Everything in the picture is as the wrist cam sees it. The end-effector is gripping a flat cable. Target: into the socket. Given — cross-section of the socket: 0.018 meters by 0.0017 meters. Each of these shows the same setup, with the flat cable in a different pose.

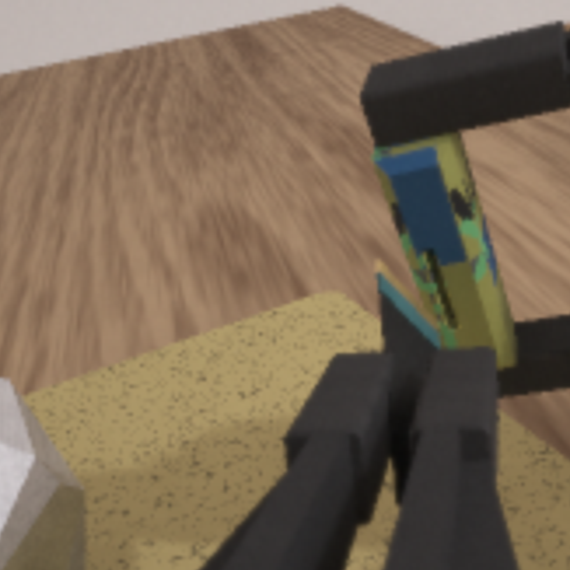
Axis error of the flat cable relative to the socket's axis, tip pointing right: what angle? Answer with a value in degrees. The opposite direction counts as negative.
-8
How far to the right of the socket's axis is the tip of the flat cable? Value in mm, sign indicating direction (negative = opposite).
-6.3
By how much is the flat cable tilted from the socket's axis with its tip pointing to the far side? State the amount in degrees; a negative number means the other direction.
3
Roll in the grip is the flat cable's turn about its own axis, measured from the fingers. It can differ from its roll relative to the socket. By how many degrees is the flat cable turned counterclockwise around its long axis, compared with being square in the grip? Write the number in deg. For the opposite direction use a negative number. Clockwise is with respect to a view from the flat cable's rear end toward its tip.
32
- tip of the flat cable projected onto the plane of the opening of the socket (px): [407, 290]
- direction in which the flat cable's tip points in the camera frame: [-0.10, -0.63, 0.77]

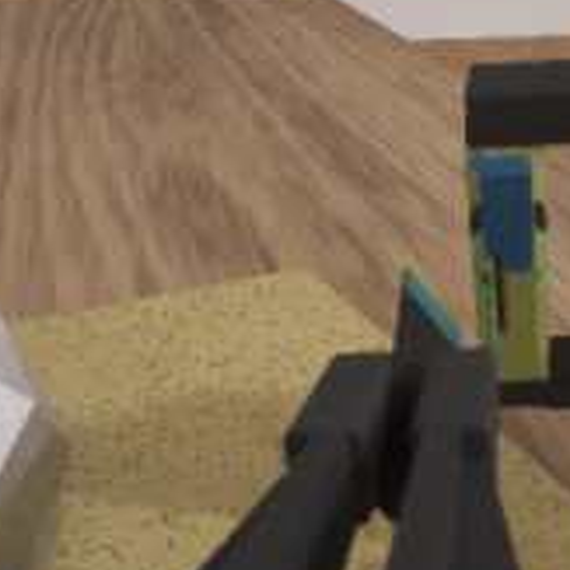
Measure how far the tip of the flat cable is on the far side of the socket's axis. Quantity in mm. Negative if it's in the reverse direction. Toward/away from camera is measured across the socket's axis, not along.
-2.2
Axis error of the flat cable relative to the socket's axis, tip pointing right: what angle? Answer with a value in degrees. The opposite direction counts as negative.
0
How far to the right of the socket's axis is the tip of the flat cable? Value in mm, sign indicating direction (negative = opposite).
-11.9
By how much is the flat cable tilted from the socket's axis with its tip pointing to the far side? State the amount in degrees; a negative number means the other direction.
1
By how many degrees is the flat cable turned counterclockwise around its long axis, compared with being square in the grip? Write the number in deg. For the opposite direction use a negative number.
30
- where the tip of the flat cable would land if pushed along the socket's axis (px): [435, 285]
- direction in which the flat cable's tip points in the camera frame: [0.04, -0.64, 0.76]

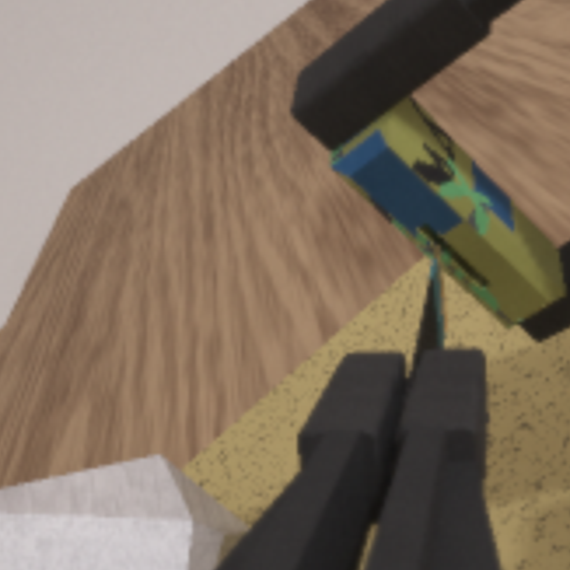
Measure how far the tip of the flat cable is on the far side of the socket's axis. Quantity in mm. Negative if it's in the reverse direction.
5.3
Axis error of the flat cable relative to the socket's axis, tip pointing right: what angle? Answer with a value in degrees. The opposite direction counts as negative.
7
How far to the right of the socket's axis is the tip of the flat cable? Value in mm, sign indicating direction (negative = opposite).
-2.7
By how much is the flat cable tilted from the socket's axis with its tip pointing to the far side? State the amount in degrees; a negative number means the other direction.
6
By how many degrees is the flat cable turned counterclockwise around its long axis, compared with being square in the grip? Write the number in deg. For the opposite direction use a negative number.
0
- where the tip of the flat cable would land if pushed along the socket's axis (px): [441, 281]
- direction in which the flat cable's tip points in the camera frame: [0.11, -0.66, 0.74]

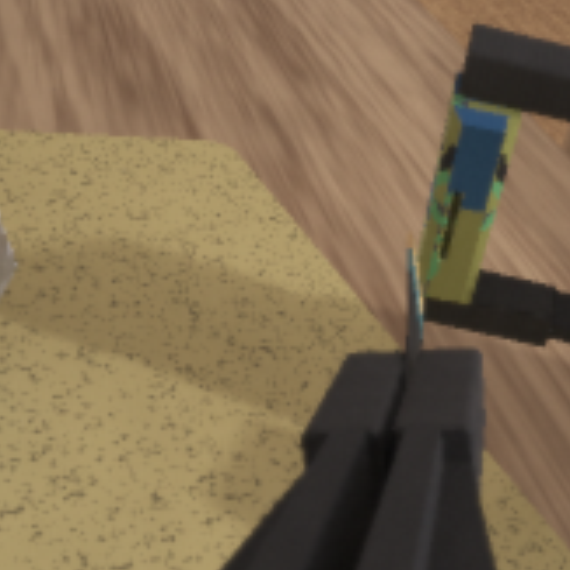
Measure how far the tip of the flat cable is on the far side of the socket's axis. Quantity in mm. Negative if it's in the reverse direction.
-13.6
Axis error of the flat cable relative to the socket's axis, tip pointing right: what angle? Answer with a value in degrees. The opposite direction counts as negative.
-4
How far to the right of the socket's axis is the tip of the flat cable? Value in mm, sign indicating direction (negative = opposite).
-5.7
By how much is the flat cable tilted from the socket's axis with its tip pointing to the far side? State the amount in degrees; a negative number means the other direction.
-2
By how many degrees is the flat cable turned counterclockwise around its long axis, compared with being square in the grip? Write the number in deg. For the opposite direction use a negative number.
0
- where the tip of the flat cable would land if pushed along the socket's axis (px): [427, 169]
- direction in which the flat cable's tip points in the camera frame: [-0.01, -0.75, 0.66]

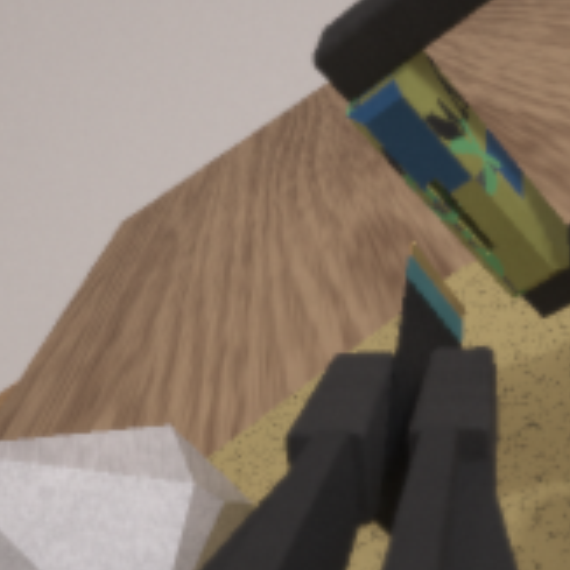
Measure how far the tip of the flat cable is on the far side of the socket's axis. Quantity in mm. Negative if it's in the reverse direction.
6.7
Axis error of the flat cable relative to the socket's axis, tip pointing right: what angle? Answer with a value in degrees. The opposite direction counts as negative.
1
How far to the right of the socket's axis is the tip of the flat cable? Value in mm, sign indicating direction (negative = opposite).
-3.7
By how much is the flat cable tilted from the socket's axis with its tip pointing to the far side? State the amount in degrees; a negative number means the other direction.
-2
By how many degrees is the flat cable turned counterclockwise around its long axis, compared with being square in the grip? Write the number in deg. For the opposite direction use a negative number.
27
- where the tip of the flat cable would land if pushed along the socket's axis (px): [440, 246]
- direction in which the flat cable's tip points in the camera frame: [0.06, -0.71, 0.70]

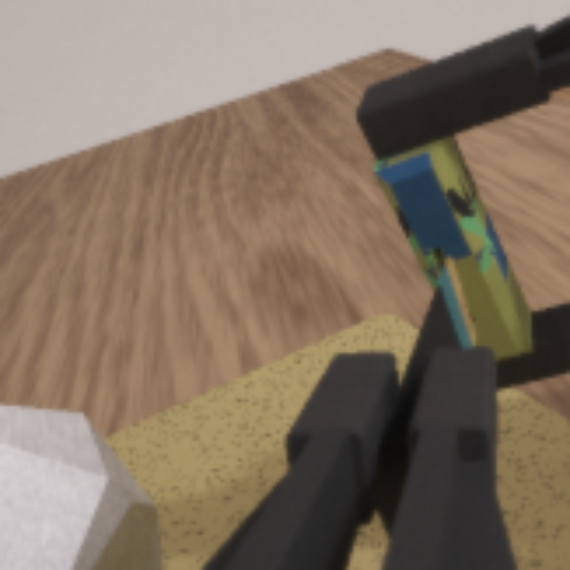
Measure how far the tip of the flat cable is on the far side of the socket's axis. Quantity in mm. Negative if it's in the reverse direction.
-6.0
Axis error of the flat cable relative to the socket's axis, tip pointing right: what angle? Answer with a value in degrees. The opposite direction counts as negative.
8
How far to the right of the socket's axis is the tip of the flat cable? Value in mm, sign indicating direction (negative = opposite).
2.0
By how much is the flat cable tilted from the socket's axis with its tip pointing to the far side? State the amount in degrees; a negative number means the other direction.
2
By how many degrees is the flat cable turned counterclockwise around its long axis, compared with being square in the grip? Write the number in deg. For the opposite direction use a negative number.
12
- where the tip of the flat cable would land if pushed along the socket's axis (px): [464, 261]
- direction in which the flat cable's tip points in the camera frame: [0.18, -0.59, 0.79]
